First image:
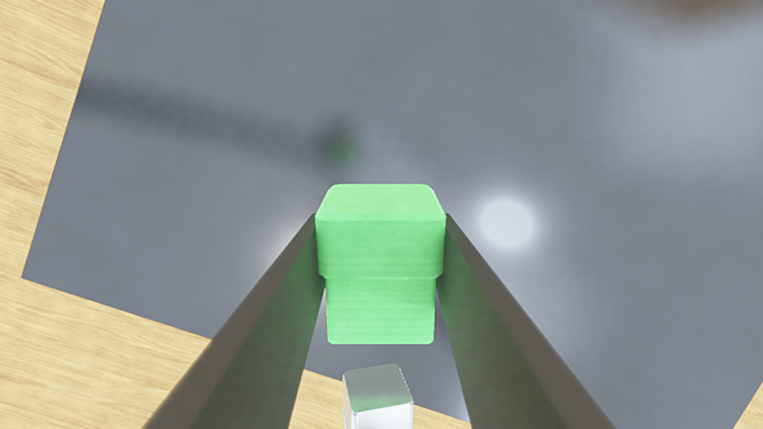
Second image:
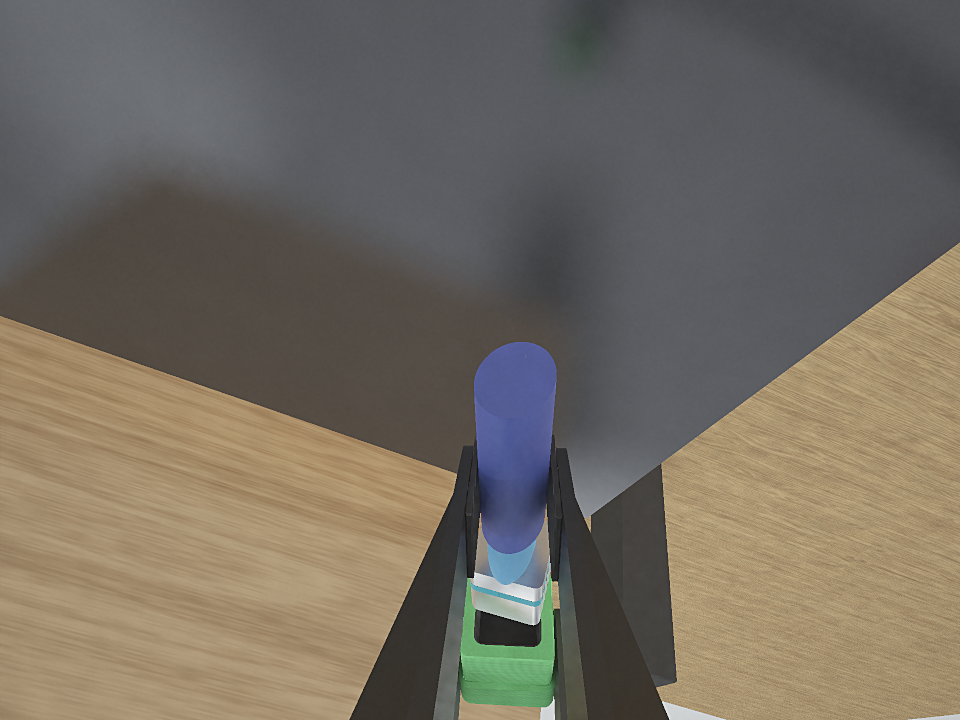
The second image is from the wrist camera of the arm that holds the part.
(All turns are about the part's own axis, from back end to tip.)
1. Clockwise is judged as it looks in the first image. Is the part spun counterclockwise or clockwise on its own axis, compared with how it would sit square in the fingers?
counterclockwise

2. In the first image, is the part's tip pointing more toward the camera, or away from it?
toward

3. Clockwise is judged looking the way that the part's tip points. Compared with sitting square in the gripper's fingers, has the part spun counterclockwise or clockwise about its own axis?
clockwise

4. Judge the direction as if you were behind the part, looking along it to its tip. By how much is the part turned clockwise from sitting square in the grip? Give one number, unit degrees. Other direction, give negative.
13

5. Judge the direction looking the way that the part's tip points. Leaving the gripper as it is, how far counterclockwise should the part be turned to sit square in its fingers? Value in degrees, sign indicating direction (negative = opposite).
13
